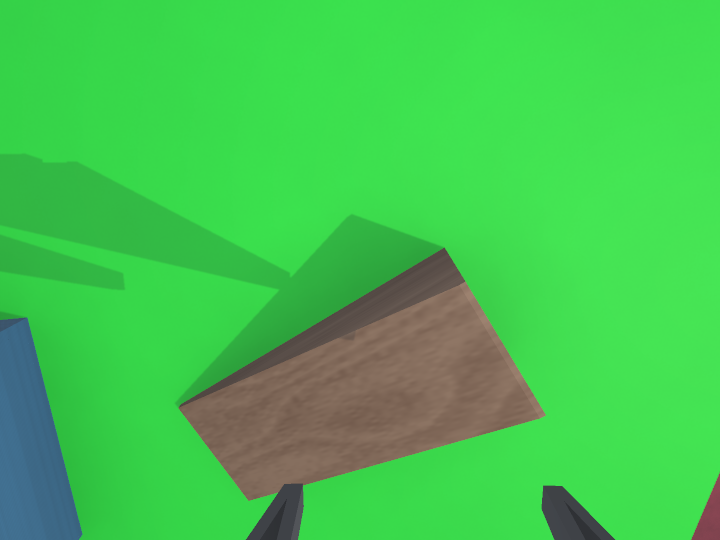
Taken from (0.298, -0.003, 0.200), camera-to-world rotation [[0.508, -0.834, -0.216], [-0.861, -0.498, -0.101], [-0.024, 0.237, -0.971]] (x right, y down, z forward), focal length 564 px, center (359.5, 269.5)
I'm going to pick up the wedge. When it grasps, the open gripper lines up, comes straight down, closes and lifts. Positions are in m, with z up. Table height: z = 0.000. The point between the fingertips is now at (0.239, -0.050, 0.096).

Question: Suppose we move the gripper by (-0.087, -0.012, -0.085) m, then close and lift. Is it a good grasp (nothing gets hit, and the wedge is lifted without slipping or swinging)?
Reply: No

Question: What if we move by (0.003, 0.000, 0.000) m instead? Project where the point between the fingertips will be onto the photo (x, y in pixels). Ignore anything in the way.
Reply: (429, 485)

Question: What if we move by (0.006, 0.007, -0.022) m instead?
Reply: (404, 407)

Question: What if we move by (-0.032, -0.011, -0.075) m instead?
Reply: (382, 445)
